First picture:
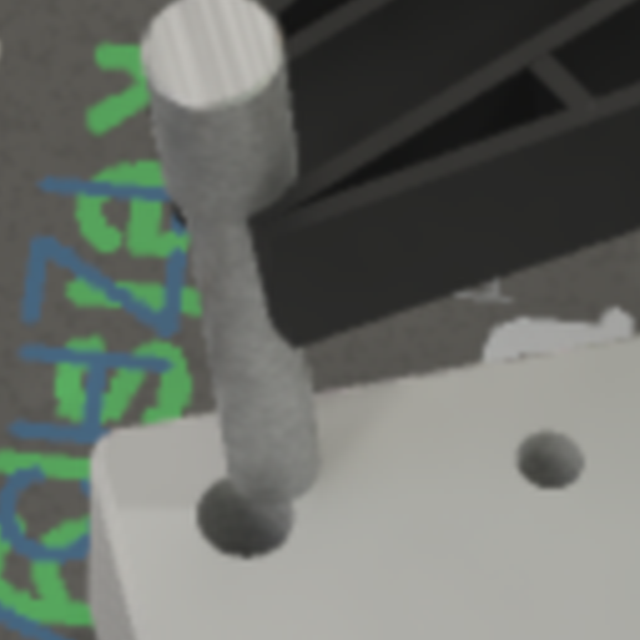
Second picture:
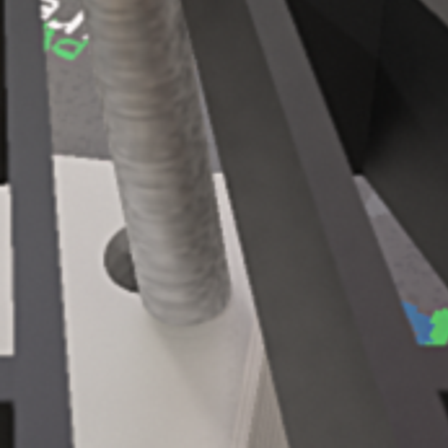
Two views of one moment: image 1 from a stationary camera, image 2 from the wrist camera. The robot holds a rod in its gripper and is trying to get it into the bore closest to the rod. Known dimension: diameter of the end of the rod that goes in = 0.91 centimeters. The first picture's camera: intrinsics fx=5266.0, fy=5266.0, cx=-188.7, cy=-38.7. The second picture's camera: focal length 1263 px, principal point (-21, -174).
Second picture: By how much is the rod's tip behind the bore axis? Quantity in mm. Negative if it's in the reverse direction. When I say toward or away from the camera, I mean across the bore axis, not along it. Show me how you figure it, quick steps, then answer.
The second picture: tip at (185, 290), bore at (148, 255)
The first picture: tip at (274, 462), bore at (245, 516)
Let g be the gap along the axis, d the offset away from the second picture's camera, and s the offset to the right in the second picture
s ≈ 3.0 mm
In the second picture it looks -3.8 mm out along the axis: 0.63 g + 0.77 d - 0.01 s = -3.8
In the first picture it looks 5.3 mm out along the axis: 0.53 g - 0.52 d + 0.67 s = 5.3
Solving: g = 0.8 mm, d = -5.5 mm
Final answer: -5.5

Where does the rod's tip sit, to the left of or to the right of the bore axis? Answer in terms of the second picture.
right

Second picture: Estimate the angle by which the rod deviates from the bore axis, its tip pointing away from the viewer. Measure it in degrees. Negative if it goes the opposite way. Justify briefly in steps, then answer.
If it were straight, the rod would be seen about 38° from end-on
It's seen about 45° from end-on
Its rear end leans 45 - 38 = 7° away from the viewer, so its tip points toward the viewer
Final answer: -7
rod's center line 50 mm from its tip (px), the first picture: (233, 194)
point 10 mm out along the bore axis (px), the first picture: (248, 459)
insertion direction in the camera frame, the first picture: [0.03, 0.61, 0.79]
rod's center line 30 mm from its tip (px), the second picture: (138, 40)
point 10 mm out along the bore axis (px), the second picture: (134, 189)
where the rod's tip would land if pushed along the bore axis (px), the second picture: (186, 295)
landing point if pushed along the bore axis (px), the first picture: (273, 466)
